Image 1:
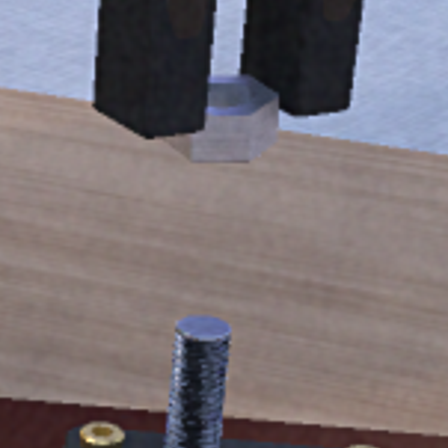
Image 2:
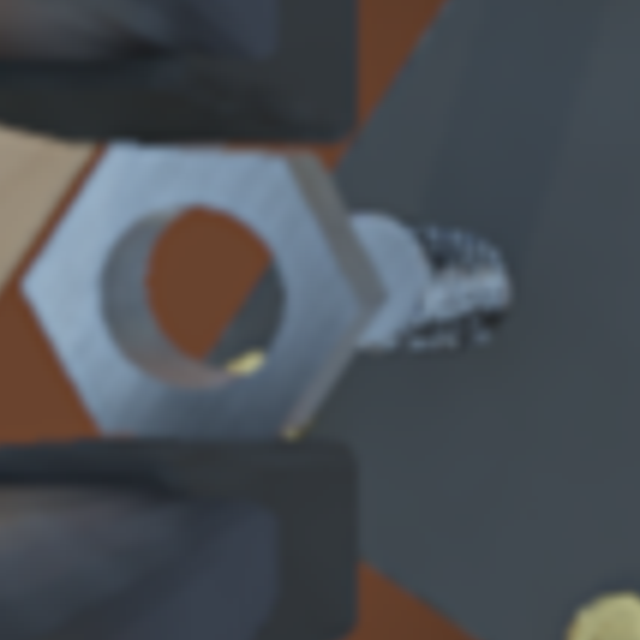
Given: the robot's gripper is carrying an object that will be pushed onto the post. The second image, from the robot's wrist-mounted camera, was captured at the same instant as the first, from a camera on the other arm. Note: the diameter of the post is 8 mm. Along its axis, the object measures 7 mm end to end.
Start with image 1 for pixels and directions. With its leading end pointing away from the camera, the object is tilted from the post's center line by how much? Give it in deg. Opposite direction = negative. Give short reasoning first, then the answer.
If it were straight, the object would be seen about 71° from end-on
It's seen about 66° from end-on
Its back end leans 71 - 66 = 5° towards the camera, so its leading end points away from the camera
So: 5
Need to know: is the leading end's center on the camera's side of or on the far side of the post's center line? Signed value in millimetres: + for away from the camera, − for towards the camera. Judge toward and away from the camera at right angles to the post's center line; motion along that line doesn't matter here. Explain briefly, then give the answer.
Image 1: leading end at (220, 143), post at (203, 326)
Image 2: leading end at (233, 284), post at (361, 280)
Let g be the gap along the axis, d the offset away from image 1's camera, and s the offset to the right in image 1
s ≈ -0.2 mm
In image 1 it looks 24.2 mm out along the axis: 0.91 g + 0.42 d = 24.2
In image 2 it looks 5.8 mm out along the axis: 0.26 g + 0.85 d - 0.46 s = 5.8
Solving: g = 27.4 mm, d = -1.7 mm
So: -1.7
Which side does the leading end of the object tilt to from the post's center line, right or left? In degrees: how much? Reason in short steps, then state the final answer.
Leading end at (220, 143)
10 mm back along its center line: (222, 71)
If it were straight, that would be at (227, 69)
The difference has a component of 5.0 px left
At about 7.83 px/mm, that's 5.0 / 7.83 = 0.6 mm
Its back end leans asin(0.6 / 10) = 3° that way, so its leading end points right
So: 3° right
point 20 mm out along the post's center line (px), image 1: (216, 191)
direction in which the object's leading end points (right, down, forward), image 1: [0.06, 0.85, 0.53]
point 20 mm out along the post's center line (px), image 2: (255, 267)
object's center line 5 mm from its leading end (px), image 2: (203, 292)
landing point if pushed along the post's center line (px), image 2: (383, 299)
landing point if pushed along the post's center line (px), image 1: (202, 331)
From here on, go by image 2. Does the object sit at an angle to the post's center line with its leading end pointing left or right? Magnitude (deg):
3° left
